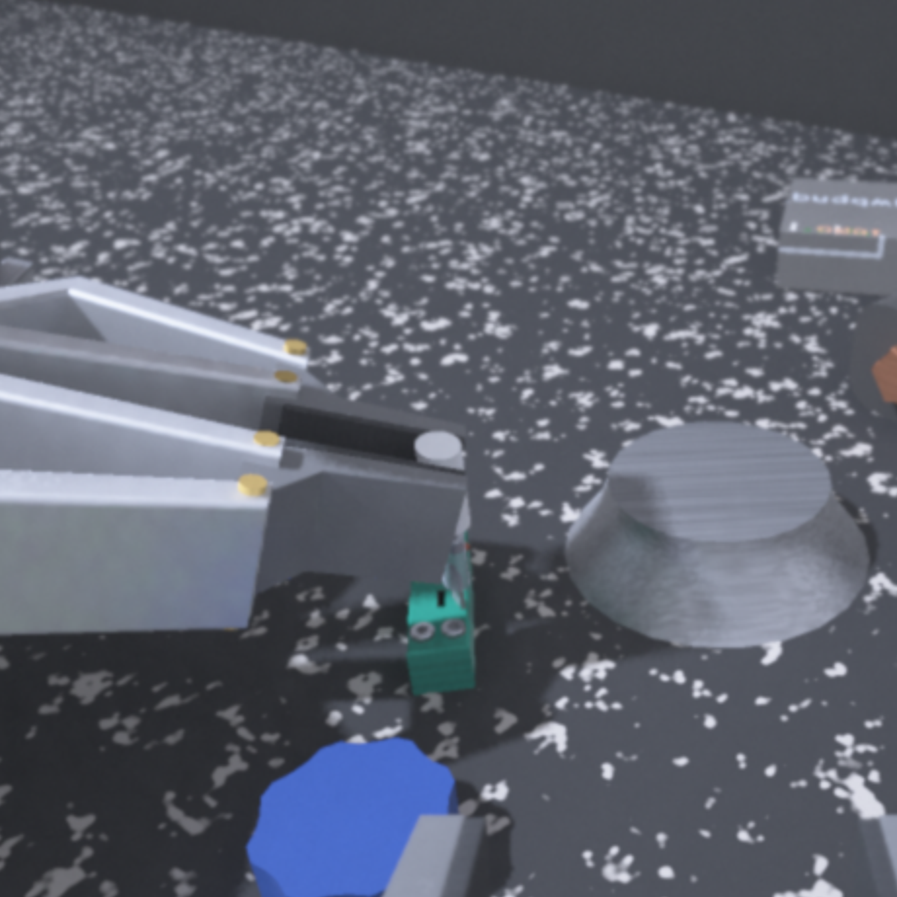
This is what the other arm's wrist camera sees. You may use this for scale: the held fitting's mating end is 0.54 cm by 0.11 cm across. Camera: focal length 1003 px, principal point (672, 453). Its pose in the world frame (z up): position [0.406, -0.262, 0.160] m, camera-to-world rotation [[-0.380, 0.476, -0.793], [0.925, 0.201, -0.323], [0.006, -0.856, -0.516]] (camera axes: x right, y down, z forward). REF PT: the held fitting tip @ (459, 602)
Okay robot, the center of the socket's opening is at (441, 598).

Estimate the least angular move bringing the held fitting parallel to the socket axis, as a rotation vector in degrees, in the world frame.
[0, -1, 0]
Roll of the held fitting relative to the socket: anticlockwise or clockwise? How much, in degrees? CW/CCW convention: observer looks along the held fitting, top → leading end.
Can't tell exactly from this view: probably between 10° anticlockwise and 42° anticlockwise. I'd look again from closer, or from another side.
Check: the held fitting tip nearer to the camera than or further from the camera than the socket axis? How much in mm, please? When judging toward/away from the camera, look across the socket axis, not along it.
Nearer, 5.1 mm
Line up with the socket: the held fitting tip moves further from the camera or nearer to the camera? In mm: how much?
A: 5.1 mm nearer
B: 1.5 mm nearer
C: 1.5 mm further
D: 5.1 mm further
D
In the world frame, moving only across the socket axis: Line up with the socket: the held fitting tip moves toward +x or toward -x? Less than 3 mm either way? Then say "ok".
ok
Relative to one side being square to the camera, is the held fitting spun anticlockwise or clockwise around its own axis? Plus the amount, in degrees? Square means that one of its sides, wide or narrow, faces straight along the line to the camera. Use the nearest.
Hard to tell from this view: somewhere between 0° and 31° anticlockwise. I'd look again from closer, or from another side.
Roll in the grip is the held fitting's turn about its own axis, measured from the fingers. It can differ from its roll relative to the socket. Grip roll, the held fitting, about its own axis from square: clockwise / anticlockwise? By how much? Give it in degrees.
Can't tell exactly from this view: somewhere between 1° clockwise and 30° anticlockwise. A closer look or another angle would help.
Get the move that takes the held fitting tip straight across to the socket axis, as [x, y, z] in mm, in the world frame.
[-1.7, -6.1, 0.0]
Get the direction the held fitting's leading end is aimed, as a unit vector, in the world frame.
[-0.01, -0.01, -1.00]
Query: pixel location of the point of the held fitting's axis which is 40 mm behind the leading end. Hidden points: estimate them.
(439, 452)
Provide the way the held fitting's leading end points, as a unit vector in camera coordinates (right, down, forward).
[-0.01, 0.85, 0.53]
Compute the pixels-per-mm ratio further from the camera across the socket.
2.7
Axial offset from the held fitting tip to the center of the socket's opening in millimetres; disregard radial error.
1.9 mm
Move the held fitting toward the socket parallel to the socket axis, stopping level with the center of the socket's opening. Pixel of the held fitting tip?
(460, 609)
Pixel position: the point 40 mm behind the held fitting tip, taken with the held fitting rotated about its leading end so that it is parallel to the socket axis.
(439, 451)
